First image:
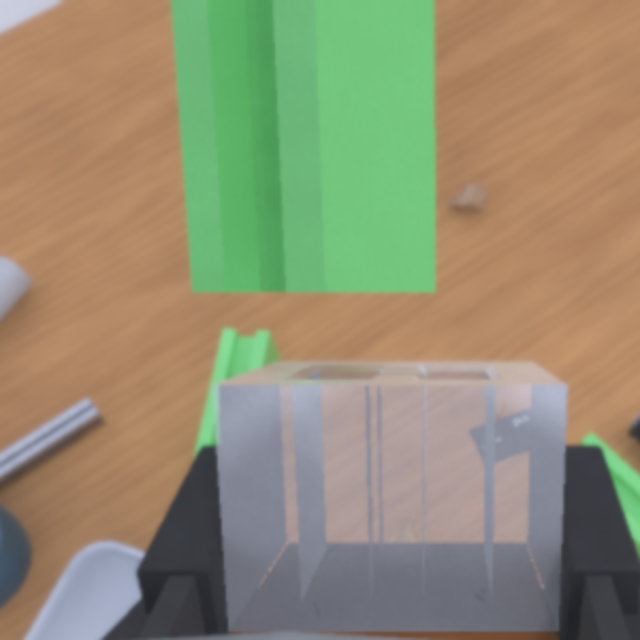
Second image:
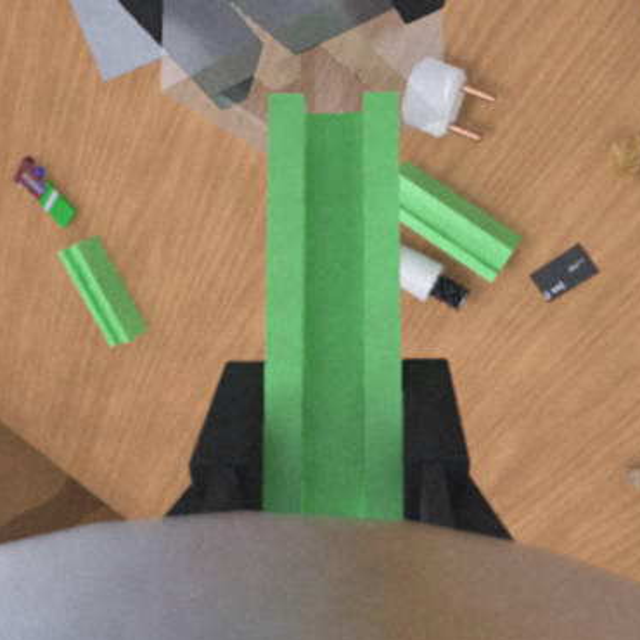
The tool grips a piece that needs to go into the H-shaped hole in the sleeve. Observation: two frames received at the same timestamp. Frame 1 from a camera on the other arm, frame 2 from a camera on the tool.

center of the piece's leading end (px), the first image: (316, 292)
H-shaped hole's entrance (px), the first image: (398, 371)
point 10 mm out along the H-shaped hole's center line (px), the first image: (397, 293)
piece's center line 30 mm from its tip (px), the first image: (307, 24)
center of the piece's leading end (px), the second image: (336, 128)
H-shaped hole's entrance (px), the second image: (308, 105)
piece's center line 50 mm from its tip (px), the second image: (336, 402)
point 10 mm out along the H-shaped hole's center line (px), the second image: (308, 153)
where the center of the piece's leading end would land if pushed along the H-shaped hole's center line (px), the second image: (336, 76)
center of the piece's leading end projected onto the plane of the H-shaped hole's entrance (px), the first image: (319, 373)
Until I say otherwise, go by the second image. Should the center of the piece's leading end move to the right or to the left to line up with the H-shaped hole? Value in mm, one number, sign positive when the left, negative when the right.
5.3
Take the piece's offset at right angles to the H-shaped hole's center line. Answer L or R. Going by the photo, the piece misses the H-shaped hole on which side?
R
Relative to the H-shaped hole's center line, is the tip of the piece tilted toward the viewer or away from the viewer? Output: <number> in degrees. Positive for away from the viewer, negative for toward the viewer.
0.4
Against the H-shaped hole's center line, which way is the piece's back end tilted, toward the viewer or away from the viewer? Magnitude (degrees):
toward, 0.4°
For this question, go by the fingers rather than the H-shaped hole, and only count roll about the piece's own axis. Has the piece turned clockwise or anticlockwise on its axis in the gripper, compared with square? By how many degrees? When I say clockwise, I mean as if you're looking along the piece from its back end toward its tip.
0.0°
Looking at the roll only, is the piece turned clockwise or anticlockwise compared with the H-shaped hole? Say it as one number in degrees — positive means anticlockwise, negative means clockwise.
-33.6
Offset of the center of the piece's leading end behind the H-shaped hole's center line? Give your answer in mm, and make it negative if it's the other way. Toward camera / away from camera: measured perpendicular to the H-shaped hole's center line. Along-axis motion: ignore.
-9.3
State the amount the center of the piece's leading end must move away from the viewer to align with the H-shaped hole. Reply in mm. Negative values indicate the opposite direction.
9.3
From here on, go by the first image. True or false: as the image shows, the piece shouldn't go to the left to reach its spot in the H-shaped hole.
True
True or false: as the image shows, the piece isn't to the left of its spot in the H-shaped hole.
False
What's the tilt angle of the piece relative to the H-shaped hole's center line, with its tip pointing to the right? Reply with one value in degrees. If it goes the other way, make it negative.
0.1
